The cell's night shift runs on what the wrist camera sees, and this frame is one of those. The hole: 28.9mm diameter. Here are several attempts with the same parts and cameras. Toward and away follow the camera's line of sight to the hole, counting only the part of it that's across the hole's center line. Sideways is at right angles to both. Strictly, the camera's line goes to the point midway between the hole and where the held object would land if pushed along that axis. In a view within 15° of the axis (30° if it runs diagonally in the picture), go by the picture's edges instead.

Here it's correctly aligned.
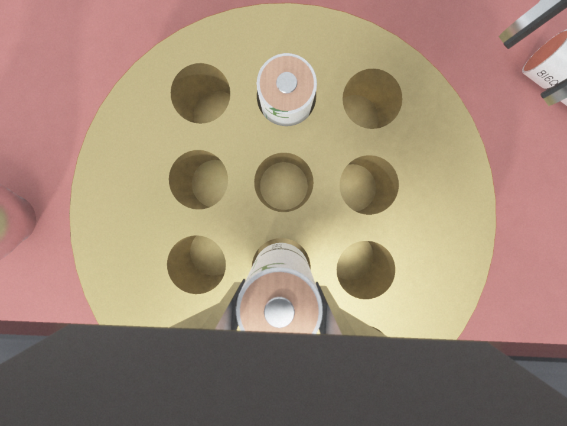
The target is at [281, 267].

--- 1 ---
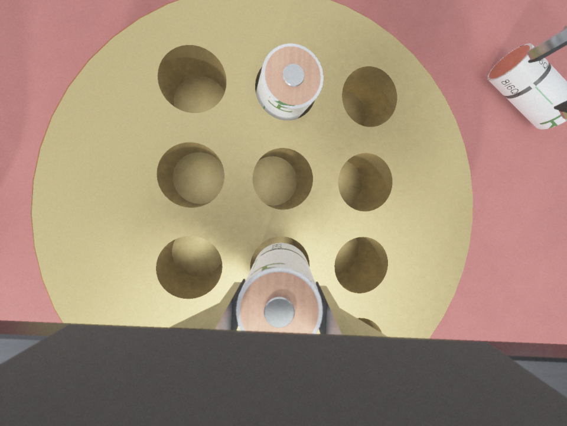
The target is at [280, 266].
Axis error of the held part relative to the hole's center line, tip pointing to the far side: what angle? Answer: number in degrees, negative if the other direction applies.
7.2

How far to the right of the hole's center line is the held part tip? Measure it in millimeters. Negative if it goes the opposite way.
-0.7

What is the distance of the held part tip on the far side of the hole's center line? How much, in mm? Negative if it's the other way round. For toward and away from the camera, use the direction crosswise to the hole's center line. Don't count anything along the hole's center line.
1.0

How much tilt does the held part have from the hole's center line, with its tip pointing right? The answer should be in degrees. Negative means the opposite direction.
7.6

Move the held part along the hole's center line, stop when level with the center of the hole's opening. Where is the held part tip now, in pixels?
[280, 268]

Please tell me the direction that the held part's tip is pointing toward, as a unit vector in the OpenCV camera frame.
[0.00, -0.02, 1.00]

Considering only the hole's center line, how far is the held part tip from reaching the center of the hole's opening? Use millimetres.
2.3 mm

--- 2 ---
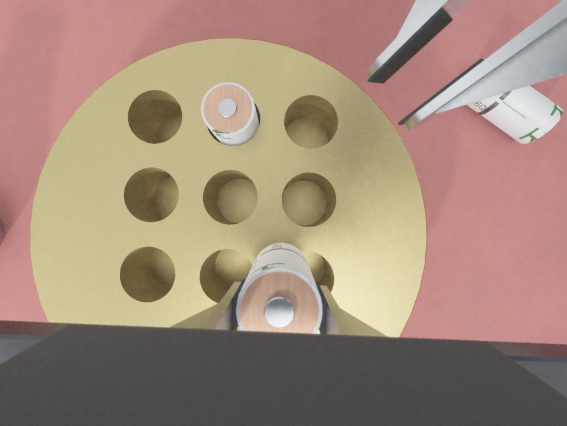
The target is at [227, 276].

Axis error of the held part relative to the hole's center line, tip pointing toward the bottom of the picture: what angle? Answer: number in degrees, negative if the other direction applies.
-3.4

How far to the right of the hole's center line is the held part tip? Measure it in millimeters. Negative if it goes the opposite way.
28.1

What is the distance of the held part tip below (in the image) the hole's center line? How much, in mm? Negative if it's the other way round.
-6.1

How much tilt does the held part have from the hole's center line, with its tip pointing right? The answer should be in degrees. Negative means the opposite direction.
0.4

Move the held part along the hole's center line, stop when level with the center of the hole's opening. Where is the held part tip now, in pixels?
[281, 264]

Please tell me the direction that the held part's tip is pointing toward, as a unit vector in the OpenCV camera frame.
[0.00, -0.02, 1.00]

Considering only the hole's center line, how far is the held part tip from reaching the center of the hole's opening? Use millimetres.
15.3 mm

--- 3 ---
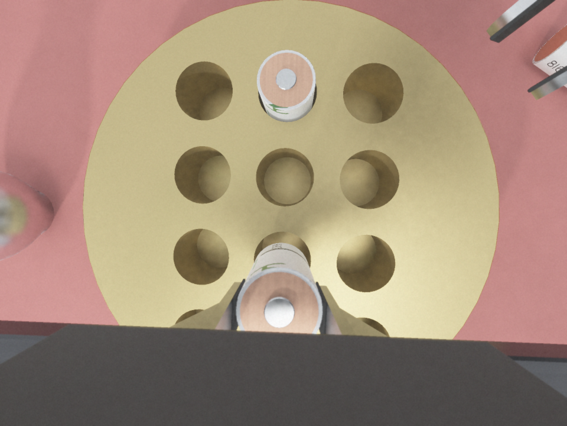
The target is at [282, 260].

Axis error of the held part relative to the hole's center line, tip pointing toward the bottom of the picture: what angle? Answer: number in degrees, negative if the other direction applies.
1.0

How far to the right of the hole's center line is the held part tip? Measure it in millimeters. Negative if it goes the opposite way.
-0.1

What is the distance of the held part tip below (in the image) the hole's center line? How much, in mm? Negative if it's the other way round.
2.6

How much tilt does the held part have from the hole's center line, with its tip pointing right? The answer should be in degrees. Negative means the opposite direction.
-2.7

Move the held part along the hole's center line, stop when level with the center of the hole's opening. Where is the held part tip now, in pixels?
[282, 265]

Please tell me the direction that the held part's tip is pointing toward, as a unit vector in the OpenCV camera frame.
[0.00, -0.02, 1.00]

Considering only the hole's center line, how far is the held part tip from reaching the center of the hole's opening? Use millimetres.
Hard to tell from nearly end-on: about 0 to 15 mm. A side view would settle it.

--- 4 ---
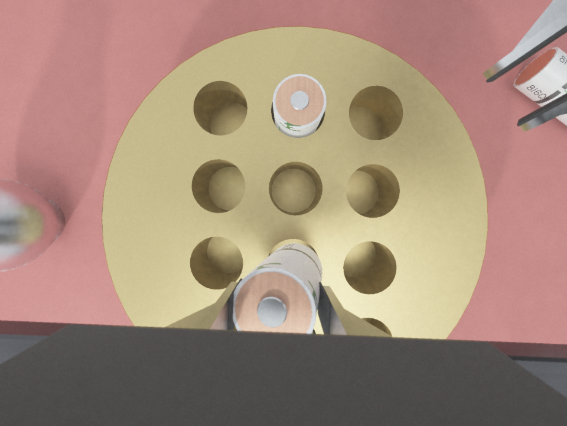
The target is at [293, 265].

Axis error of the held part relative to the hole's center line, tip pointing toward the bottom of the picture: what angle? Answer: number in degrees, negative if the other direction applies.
0.2

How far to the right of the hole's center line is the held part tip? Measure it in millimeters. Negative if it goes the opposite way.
0.1

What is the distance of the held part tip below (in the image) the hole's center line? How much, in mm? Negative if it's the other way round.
-2.4

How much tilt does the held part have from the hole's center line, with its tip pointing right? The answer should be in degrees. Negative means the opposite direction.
9.6

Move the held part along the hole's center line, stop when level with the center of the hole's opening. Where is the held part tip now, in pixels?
[293, 261]

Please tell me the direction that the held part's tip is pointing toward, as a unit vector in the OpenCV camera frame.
[0.17, -0.02, 0.99]

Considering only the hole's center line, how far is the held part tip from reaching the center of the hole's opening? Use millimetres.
Hard to tell from nearly end-on: about 10 to 27 mm. A side view would settle it.
